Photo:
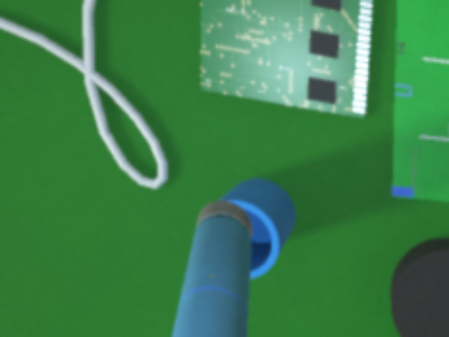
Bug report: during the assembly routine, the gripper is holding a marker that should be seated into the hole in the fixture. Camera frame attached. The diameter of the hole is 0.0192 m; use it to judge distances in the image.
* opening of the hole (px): (237, 240)
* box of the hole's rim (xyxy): [203, 207, 271, 272]
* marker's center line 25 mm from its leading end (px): (221, 256)
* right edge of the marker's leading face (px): (248, 222)
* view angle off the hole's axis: 15.0 degrees
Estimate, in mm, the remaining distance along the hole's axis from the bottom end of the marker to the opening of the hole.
Can't tell exactly when looking along the axis: roughly 0 to 16 mm. A side view would help.
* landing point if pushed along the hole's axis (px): (233, 217)
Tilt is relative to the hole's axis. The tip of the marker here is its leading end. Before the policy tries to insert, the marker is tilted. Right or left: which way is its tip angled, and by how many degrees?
Left, 5.7 degrees
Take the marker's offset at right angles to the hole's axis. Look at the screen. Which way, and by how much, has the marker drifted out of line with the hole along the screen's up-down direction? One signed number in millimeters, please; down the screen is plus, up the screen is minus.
-6.8 mm
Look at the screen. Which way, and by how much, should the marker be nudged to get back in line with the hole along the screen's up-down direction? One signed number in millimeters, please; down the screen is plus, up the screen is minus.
+6.8 mm
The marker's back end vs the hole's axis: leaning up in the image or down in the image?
down
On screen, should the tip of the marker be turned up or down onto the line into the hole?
down
